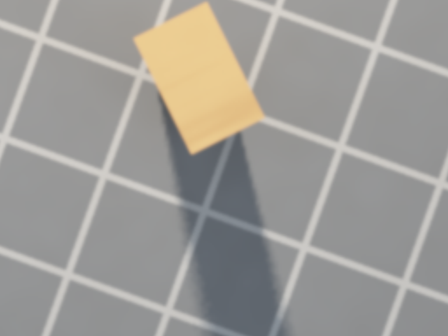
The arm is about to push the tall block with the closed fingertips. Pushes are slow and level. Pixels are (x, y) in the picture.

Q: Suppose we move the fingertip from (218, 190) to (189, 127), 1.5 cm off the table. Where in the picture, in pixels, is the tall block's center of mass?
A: (196, 85)

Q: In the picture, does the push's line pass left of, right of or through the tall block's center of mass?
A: Left of it

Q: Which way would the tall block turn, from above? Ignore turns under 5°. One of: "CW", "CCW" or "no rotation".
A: CW
